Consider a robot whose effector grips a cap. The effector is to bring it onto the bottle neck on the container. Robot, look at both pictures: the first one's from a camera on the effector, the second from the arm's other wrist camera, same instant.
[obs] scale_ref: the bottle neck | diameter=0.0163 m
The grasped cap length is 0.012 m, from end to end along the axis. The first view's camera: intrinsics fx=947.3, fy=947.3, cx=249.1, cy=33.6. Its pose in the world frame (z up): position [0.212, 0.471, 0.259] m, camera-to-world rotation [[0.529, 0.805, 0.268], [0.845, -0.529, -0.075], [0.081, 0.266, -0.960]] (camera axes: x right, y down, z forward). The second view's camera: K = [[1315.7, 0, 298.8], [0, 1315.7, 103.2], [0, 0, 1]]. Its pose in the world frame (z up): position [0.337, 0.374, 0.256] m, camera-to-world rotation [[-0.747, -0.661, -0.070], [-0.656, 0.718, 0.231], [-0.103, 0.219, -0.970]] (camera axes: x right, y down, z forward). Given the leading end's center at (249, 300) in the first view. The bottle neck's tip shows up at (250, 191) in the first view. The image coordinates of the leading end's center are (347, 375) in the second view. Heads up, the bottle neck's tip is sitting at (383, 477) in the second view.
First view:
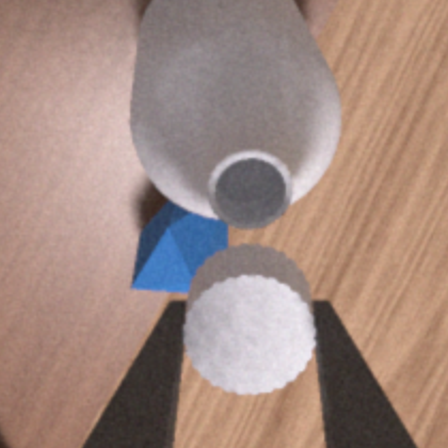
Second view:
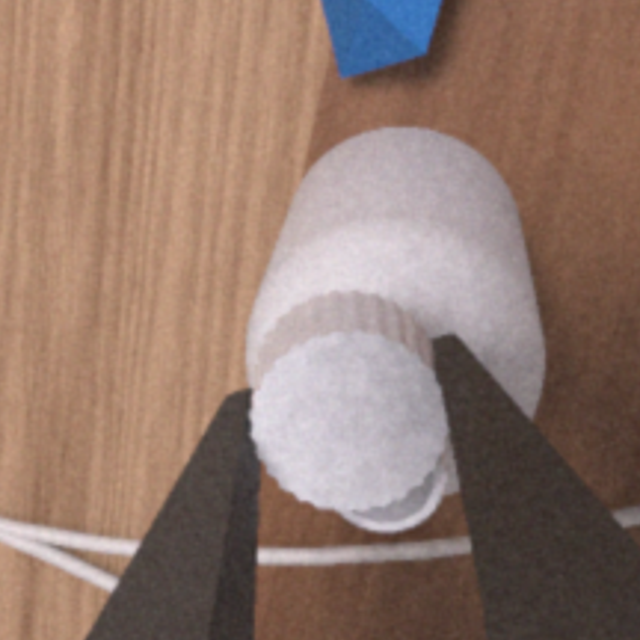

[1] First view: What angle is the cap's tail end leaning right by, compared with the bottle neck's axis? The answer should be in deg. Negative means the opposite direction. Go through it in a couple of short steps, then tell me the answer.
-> Leading end at (249, 300)
10 mm back along its center line: (249, 329)
If it were straight, that would be at (254, 331)
The difference has a component of 4.2 px left
At about 5.76 px/mm, that's 4.2 / 5.76 = 0.7 mm
Its tail end leans asin(0.7 / 10) = 4° that way, so its leading end points right
Answer: -4

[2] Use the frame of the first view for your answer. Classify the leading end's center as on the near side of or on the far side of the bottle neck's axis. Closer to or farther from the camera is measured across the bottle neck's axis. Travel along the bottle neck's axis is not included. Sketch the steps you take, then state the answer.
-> The first view: leading end at (249, 300), bottle neck at (250, 191)
The second view: leading end at (347, 375), bottle neck at (383, 477)
Let g be the gap along the axis, d the offset away from the first view's camera, and s the offset to the right in the first view
s ≈ -3.6 mm
In the first view it looks 19.4 mm out along the axis: 0.43 g + 0.9 d + 0.02 s = 19.4
In the second view it looks -11.6 mm out along the axis: 0.48 g - 0.77 d + 0.42 s = -11.6
Solving: g = 7.8 mm, d = 17.9 mm
Answer: far side

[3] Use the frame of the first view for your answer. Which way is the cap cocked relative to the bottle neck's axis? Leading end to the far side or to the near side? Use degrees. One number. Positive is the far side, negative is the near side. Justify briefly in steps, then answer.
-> Leading end at (249, 300)
10 mm back along its center line: (249, 329)
If it were straight, that would be at (254, 331)
The difference has a component of 2.8 px to the near side
At about 5.04 px/mm, that's 2.8 / 5.04 = 0.6 mm
Its tail end leans asin(0.6 / 10) = 3° that way, so its leading end points to the far side
Answer: 3

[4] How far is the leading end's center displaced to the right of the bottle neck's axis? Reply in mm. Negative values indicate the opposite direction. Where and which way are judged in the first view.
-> -3.6
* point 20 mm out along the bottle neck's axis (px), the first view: (260, 242)
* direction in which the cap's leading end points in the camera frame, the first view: [0.00, -0.22, 0.97]
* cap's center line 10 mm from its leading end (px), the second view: (349, 413)
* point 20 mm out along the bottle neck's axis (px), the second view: (376, 561)
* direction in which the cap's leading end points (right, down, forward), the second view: [0.01, -0.24, 0.97]
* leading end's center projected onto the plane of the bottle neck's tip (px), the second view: (351, 350)
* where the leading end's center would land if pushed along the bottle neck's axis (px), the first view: (246, 278)

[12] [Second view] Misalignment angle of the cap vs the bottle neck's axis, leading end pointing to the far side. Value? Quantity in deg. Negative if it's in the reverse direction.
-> -1

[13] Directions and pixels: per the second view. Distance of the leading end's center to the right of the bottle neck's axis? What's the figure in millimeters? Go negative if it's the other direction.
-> -6.1

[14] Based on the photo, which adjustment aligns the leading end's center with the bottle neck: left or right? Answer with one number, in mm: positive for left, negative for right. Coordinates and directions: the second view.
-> -6.1

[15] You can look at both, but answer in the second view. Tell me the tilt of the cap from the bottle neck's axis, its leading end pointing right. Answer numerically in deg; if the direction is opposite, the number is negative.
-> -5
